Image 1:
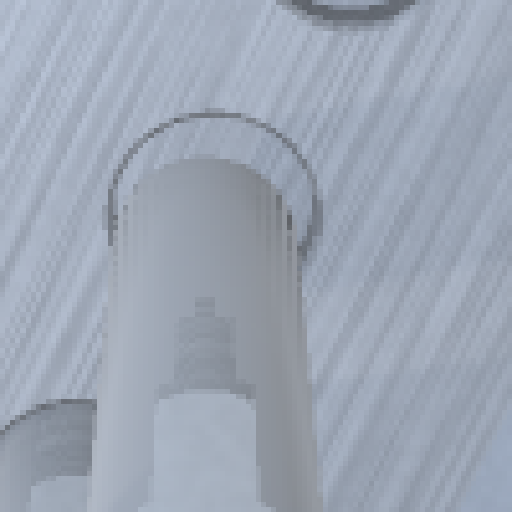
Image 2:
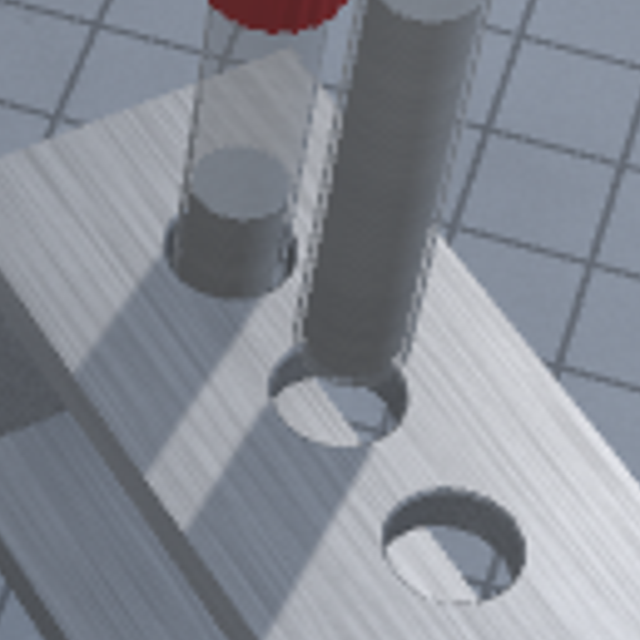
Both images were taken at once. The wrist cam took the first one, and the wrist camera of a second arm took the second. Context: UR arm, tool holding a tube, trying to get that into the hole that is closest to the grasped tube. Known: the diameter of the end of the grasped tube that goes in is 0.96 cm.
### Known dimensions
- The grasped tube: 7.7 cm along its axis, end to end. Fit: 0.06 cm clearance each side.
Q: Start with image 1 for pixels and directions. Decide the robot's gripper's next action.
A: It's lined up and straight, so guide it straight in.
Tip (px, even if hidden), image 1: [204, 242]
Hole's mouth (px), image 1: [214, 217]
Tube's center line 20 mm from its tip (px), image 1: [204, 344]
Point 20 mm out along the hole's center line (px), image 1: [215, 314]
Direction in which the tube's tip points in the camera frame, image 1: [0.00, -0.19, 0.98]
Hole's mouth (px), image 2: [338, 391]
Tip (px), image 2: [350, 346]
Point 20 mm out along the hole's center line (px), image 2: [371, 235]
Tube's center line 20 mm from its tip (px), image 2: [384, 184]
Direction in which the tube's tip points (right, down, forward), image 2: [0.02, 0.60, 0.80]
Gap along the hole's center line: 5.5 mm
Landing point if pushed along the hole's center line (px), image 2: [341, 387]
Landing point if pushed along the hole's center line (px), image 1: [204, 217]
